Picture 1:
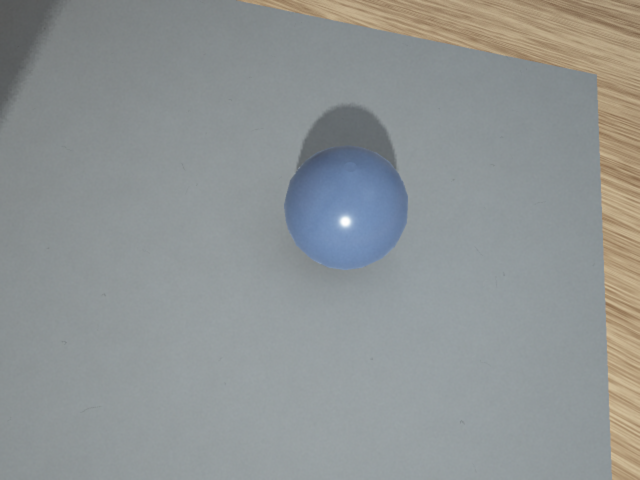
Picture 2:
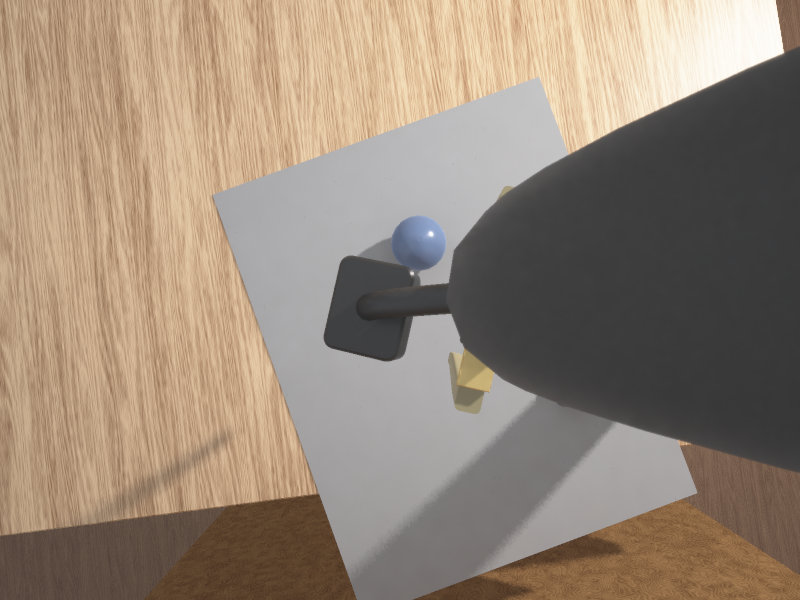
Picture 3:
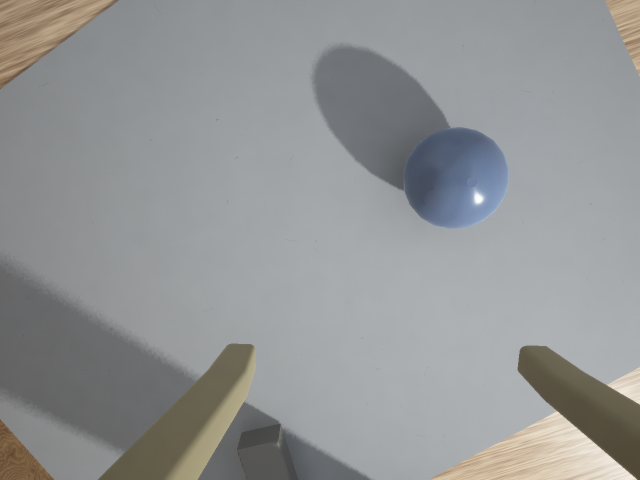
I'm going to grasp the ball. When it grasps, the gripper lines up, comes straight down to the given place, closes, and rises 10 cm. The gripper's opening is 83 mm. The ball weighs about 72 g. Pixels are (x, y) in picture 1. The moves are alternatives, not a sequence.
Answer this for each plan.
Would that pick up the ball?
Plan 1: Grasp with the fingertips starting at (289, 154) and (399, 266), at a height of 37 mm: Yes.
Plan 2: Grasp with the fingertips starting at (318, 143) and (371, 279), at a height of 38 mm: Yes.
